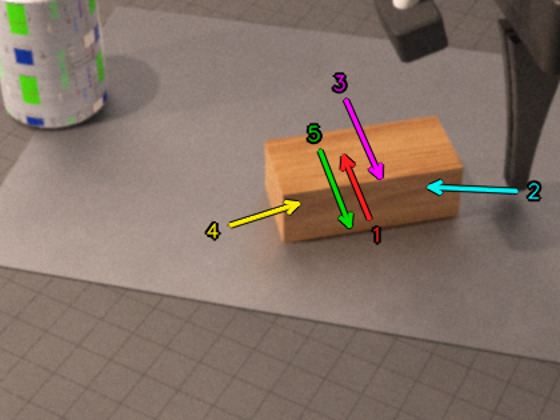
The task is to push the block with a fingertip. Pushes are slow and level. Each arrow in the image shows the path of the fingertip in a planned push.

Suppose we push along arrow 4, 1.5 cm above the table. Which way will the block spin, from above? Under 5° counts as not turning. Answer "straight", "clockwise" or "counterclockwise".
straight
